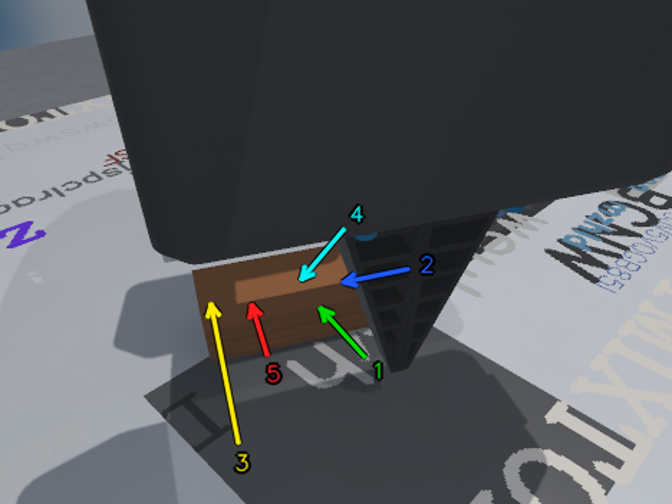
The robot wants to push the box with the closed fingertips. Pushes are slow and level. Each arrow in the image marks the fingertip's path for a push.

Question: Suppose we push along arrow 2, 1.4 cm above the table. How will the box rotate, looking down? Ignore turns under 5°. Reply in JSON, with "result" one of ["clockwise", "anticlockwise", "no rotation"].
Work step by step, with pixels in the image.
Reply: The push goes from (408, 269) to (343, 282).
In the image, it goes mostly left.
The center of mass is at (287, 298). Projected to the push's height, it's at (287, 293).
The push's line passes through the center of mass.
Pushing left, through the center of mass, slides it with almost no turn.
Answer: {"result": "no rotation"}
